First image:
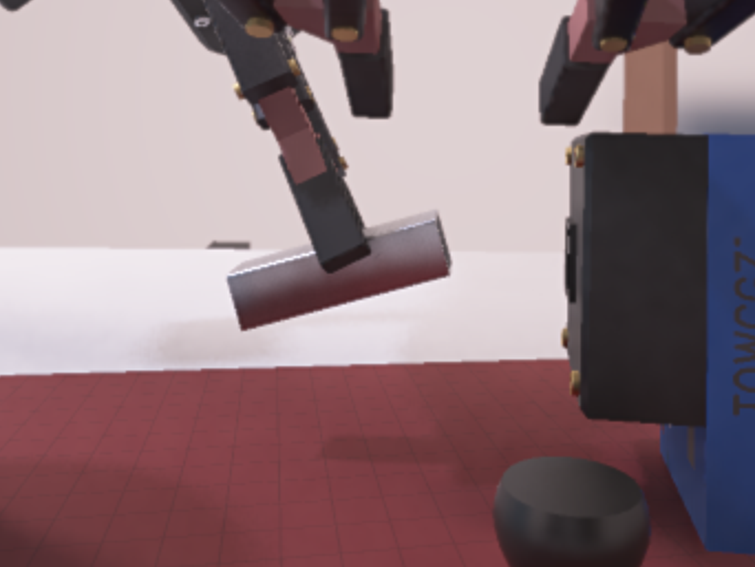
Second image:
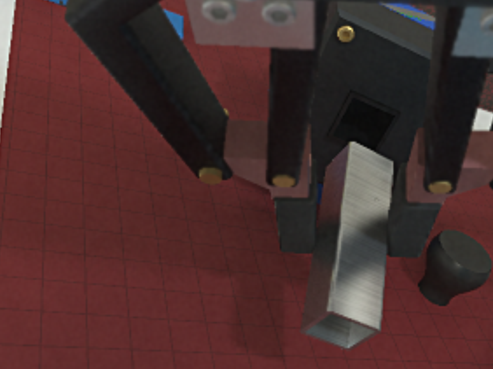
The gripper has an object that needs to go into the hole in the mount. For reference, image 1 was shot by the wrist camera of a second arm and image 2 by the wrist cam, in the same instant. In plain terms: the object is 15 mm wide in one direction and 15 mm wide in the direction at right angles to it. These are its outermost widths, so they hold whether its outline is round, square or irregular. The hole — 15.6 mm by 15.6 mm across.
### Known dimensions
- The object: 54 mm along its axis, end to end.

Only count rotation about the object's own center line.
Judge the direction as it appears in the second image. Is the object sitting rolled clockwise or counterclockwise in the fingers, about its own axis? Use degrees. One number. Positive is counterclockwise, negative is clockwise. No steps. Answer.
-29
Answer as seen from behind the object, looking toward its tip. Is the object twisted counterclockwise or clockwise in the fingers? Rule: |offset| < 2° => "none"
clockwise
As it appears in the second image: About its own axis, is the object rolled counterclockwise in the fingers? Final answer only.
no
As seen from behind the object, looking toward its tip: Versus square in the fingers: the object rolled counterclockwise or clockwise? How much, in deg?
29° clockwise
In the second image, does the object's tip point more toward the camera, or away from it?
away
